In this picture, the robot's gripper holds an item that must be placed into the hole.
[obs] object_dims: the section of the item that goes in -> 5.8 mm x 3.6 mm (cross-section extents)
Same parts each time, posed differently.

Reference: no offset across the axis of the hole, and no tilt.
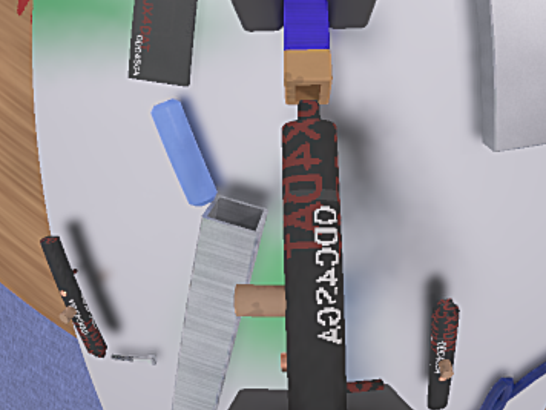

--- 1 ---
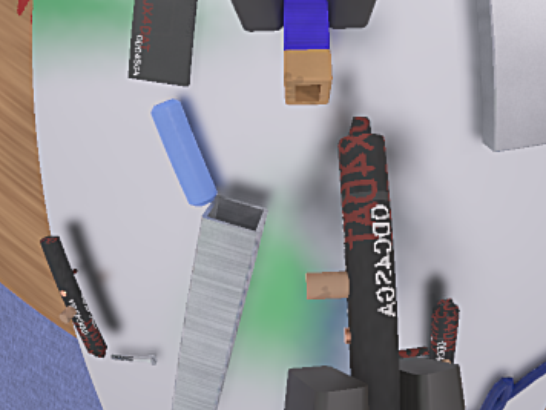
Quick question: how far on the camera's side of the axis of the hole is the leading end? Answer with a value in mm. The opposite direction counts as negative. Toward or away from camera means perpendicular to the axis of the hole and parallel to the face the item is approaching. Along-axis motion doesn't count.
-13.9

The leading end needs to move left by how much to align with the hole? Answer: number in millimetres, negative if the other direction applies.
9.2

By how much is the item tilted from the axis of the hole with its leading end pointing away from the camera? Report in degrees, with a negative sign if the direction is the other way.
0

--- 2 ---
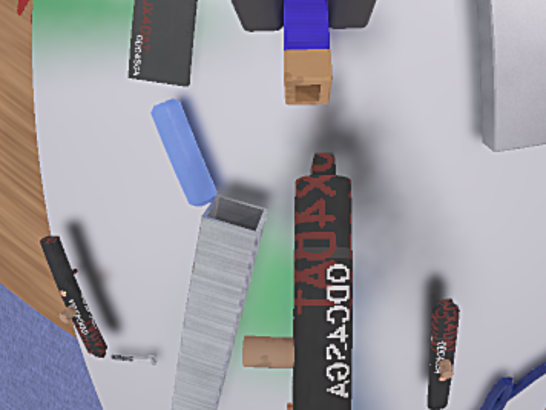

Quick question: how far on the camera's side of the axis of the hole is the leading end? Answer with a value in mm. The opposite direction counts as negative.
-2.4

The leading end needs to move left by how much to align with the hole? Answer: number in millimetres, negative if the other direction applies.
2.1

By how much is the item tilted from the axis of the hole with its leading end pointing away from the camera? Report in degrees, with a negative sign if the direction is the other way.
2

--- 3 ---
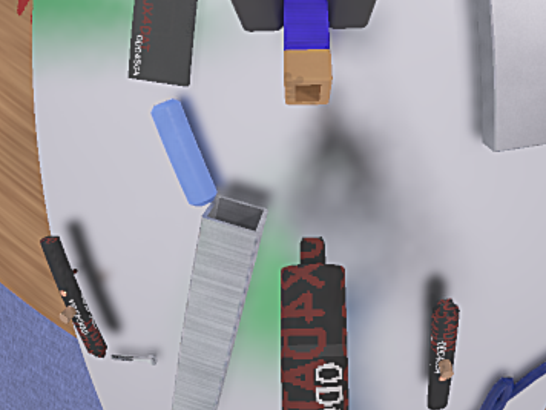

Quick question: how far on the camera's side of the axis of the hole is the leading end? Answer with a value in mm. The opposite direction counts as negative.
1.5

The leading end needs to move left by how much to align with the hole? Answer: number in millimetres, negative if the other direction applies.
0.0

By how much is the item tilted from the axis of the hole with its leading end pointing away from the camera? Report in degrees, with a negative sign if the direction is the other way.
11

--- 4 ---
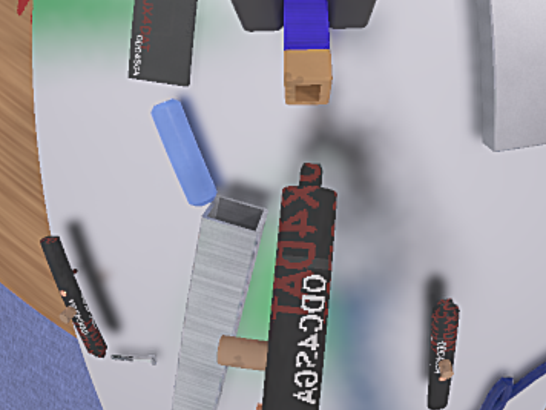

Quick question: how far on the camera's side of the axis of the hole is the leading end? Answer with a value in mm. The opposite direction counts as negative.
-3.9

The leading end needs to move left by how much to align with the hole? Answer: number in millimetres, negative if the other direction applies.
0.3

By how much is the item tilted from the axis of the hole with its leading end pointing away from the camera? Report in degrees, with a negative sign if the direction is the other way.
2

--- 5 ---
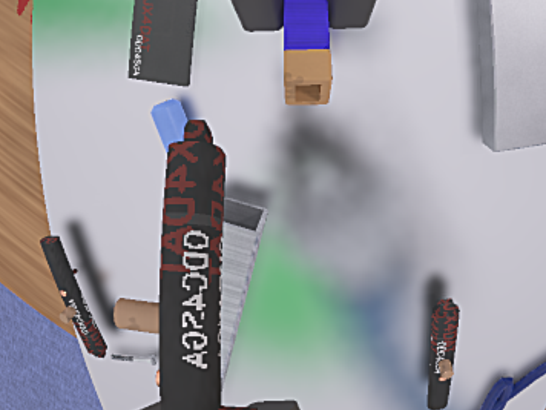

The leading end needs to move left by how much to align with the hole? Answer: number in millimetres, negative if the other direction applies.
-18.2

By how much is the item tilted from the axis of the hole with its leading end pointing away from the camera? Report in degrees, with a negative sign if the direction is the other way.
0

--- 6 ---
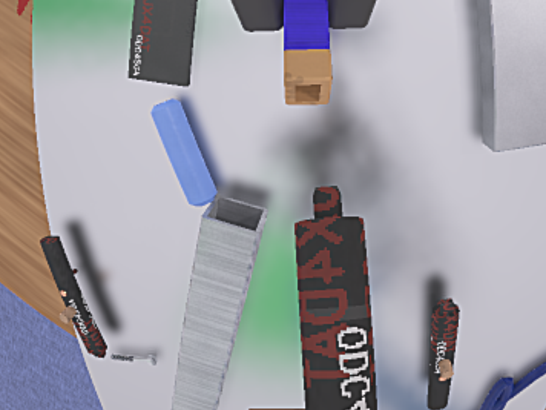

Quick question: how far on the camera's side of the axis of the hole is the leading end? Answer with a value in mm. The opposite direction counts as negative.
8.6

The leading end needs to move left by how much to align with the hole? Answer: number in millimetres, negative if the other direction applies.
2.3

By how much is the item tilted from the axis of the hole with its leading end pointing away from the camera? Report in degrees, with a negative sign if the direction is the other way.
2

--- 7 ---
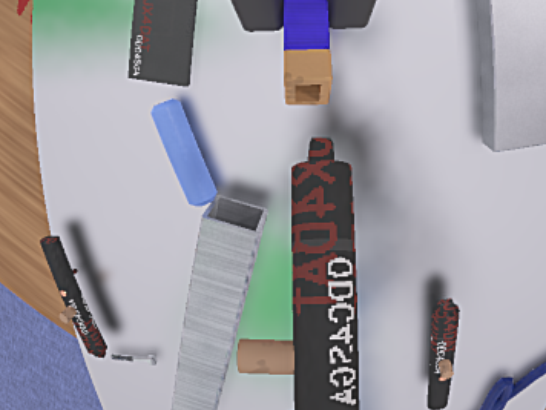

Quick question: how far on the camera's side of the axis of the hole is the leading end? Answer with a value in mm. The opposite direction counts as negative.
3.3

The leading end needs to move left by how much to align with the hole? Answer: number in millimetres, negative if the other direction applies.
1.7

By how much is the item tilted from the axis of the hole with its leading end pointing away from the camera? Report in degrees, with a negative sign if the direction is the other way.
3
